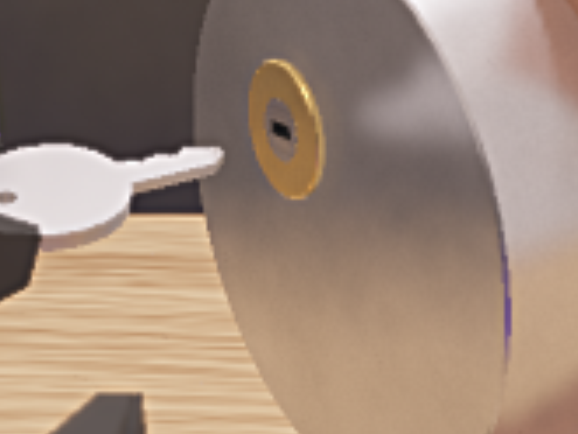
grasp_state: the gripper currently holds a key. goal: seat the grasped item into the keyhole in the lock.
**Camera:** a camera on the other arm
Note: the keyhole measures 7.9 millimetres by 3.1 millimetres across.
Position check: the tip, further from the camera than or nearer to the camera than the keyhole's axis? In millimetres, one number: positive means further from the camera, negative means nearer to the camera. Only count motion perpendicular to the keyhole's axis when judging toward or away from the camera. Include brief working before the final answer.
Tip at (219, 155), keyhole at (280, 130)
Gap along the axis ≈ 15.7 mm
Pushed straight in, it lands at (289, 139)
Its miss has a component of 6.6 px nearer to the camera
Scale that way ≈ 2.27 px/mm
Offset = 6.6 / 2.27 = 2.9 mm
=> -2.9

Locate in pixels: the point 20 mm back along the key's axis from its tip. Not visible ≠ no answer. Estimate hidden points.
(125, 177)

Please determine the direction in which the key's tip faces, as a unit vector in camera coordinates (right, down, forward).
[0.82, -0.16, 0.55]

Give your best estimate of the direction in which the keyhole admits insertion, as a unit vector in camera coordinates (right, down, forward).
[0.84, -0.15, 0.51]

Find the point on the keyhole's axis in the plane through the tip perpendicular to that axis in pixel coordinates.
(211, 144)
